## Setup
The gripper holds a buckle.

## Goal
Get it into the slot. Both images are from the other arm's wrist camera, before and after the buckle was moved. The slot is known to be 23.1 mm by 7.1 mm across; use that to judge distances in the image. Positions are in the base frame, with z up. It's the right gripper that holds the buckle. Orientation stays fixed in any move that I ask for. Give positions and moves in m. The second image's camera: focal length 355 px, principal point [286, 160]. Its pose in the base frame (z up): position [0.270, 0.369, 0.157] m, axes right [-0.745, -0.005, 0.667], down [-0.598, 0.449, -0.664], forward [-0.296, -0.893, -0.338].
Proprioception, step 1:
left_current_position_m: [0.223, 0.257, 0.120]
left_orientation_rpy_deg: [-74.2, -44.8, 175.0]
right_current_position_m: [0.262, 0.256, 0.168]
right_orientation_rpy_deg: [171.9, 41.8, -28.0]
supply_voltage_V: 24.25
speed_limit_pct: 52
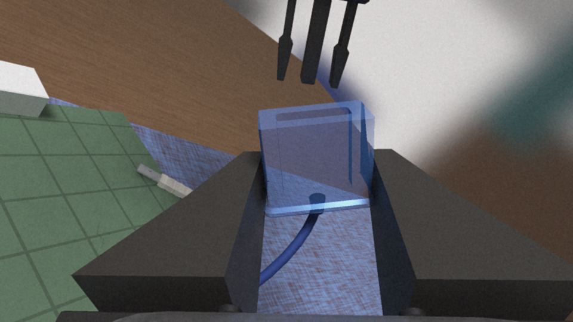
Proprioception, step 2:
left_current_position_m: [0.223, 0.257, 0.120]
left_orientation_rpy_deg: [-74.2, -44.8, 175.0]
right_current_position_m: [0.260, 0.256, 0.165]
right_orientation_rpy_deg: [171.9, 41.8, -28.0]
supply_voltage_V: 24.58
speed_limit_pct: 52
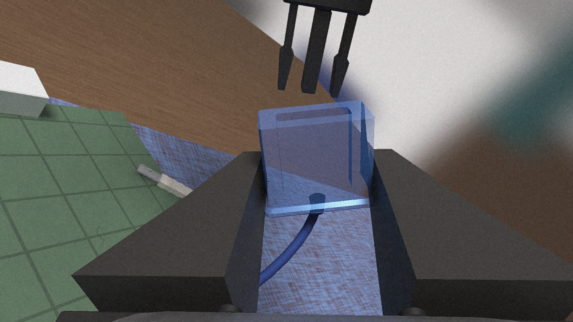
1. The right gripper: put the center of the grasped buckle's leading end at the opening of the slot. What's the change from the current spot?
[-0.004, 0.012, -0.002]

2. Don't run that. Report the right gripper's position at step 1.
[0.262, 0.256, 0.168]
